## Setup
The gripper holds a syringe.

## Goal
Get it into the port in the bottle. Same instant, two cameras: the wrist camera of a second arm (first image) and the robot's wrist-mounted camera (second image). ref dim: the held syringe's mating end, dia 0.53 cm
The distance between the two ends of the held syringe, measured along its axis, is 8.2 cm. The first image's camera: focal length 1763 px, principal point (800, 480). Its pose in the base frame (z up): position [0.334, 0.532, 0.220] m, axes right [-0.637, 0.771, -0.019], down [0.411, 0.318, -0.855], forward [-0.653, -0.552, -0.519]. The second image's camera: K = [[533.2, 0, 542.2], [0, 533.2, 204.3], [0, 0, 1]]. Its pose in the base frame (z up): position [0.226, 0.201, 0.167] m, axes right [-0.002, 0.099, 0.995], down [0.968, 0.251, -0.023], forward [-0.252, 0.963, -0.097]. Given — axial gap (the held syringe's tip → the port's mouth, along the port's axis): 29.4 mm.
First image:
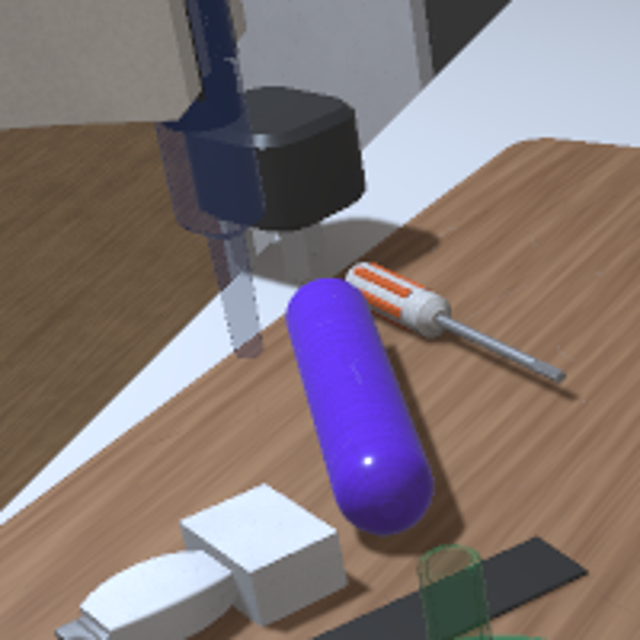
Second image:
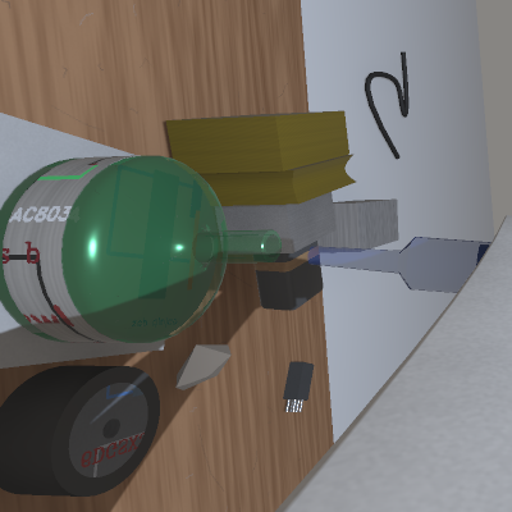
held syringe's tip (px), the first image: (249, 350)
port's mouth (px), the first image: (448, 560)
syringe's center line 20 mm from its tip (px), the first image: (225, 234)
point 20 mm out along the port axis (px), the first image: (431, 446)
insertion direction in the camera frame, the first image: [0.02, 0.85, 0.52]
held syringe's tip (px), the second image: (311, 255)
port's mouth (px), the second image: (272, 246)
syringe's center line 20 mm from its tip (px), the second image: (397, 261)
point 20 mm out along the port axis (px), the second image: (337, 245)
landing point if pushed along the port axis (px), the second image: (193, 257)
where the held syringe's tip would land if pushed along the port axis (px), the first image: (283, 517)
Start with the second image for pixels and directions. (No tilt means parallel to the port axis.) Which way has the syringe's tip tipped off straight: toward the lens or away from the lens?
Toward the lens, by 6°.
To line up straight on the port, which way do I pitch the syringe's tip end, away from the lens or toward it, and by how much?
Away from the lens, 6°
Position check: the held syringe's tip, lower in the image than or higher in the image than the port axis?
lower
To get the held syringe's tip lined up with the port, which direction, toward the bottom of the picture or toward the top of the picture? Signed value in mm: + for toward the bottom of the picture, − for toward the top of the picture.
-3
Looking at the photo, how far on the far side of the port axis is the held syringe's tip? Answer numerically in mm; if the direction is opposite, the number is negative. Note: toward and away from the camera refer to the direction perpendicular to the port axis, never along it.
-31
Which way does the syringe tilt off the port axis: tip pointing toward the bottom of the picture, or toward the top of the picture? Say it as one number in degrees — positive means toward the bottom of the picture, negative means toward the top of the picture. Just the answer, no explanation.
-5
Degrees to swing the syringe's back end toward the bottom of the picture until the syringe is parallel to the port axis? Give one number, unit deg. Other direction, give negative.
-5
